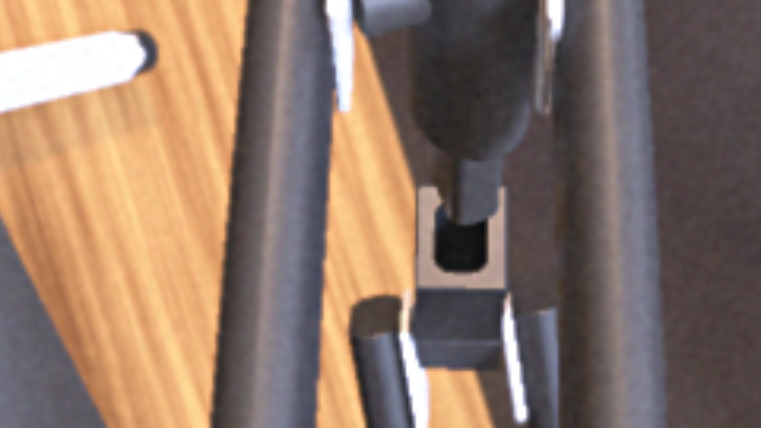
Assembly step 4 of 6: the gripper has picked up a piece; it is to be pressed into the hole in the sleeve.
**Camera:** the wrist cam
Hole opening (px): (461, 236)
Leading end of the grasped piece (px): (463, 191)
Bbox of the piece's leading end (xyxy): [431, 157, 496, 225]
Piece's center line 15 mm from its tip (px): (467, 104)
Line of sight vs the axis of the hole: 25°
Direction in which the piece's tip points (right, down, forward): [0.01, 0.63, 0.77]
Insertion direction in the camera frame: [0.02, 0.53, 0.85]
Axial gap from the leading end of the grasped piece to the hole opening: 25.5 mm
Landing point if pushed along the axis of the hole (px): (459, 288)
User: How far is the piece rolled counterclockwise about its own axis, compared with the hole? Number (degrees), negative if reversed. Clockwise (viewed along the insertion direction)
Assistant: 21
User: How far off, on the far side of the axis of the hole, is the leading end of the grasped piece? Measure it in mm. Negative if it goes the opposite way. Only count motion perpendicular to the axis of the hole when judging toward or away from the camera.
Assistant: -6.9
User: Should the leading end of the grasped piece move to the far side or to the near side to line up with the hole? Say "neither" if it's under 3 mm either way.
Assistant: Far side
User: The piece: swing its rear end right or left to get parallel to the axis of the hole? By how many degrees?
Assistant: 0°
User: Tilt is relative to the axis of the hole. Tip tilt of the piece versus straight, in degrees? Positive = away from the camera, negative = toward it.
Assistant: -7°
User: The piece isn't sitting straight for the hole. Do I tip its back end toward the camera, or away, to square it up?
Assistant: Toward
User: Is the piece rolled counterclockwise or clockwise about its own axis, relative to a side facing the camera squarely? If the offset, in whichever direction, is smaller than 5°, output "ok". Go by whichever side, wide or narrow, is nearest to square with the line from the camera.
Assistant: Counterclockwise
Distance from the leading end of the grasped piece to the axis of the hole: 6.9 mm
